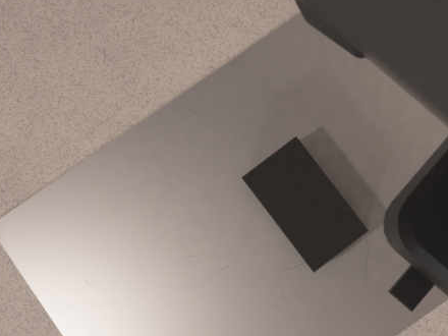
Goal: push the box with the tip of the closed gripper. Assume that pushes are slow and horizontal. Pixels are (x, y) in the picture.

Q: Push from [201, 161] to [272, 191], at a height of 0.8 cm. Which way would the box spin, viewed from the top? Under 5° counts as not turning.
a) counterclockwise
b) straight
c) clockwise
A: b

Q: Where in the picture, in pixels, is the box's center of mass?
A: [304, 204]
